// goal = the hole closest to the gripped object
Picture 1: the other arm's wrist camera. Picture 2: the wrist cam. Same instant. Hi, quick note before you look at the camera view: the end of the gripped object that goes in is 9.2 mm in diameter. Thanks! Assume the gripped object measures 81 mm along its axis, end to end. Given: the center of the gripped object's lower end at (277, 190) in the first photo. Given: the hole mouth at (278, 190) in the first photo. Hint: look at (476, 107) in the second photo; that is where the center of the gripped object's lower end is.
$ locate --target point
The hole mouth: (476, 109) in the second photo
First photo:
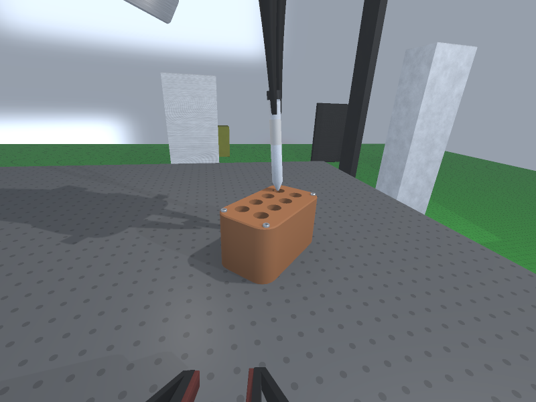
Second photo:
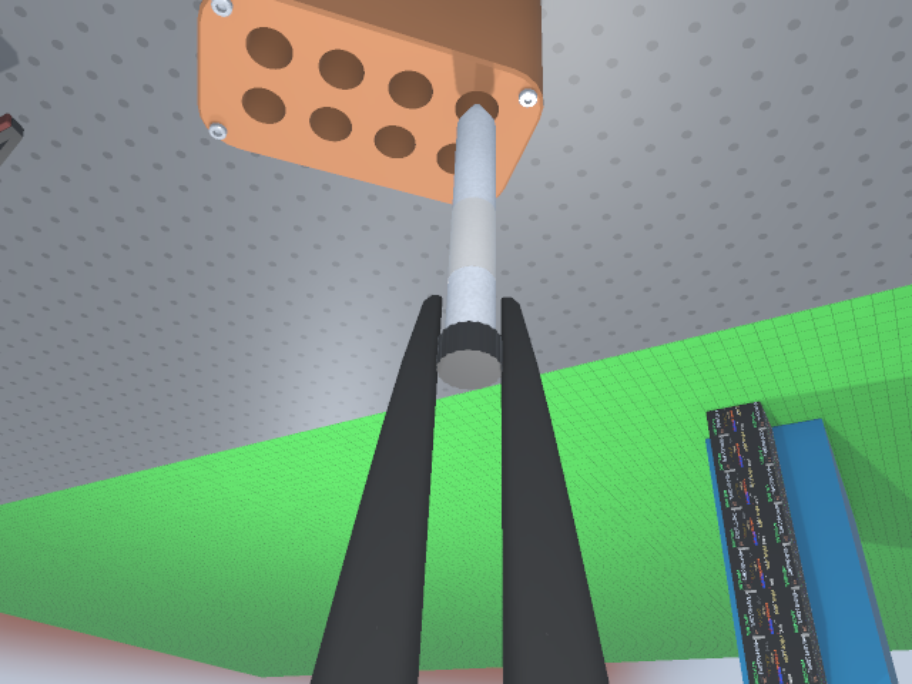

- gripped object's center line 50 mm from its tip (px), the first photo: (275, 131)
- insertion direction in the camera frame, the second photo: [0.05, -0.83, 0.56]
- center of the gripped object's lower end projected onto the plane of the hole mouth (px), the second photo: (476, 107)
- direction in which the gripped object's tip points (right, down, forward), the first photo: [0.05, 0.94, 0.34]
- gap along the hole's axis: 0.3 mm
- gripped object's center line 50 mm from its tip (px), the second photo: (472, 248)
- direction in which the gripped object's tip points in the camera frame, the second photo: [0.04, -0.77, 0.64]
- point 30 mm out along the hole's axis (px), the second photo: (471, 196)
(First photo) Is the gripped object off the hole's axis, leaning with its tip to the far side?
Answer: no
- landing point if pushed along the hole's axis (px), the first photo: (277, 190)
